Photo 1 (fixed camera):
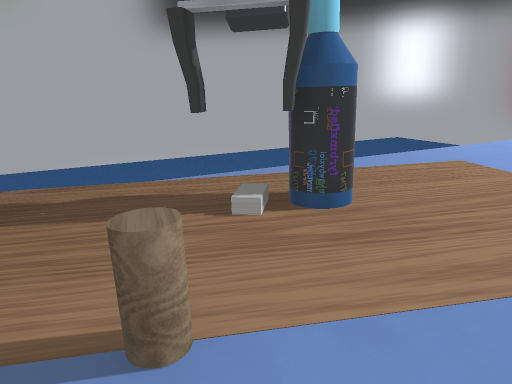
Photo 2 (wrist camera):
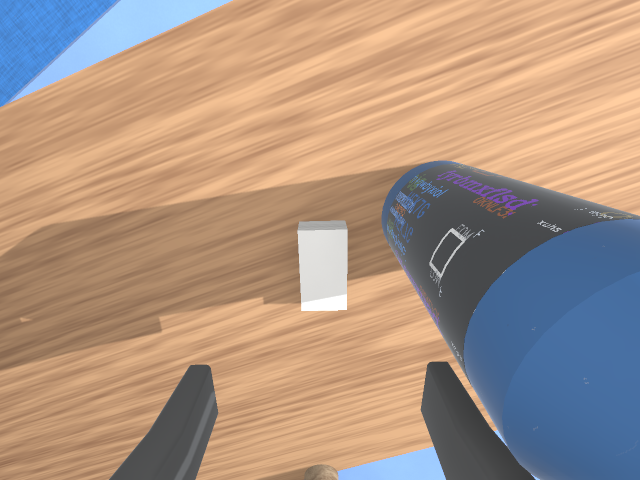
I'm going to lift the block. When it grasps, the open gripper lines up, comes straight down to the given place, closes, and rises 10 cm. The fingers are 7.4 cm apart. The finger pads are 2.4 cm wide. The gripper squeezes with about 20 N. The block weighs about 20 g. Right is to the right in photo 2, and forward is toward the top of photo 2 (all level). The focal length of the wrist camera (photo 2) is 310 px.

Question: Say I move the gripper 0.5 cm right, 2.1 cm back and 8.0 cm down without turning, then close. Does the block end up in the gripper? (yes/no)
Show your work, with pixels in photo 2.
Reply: Open fingertips: (265, 311) and (385, 310)
Their height above the table: 1.1 cm
Way in: clear.
The fingers overlap it by 0.5 cm from their tips.
Width at the pads: 2.6 cm
Once gripped, the pads press on it head-on.
Weight: about 20 g
Center of mass: (323, 266), 2.3 cm horizontally from the middle of where it's gripped
The pads can hold that.
Answer: yes

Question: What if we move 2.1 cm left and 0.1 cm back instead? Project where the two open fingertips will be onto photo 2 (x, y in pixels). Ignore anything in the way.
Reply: (155, 392) and (364, 390)

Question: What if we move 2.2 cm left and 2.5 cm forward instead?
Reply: (136, 333) and (364, 330)
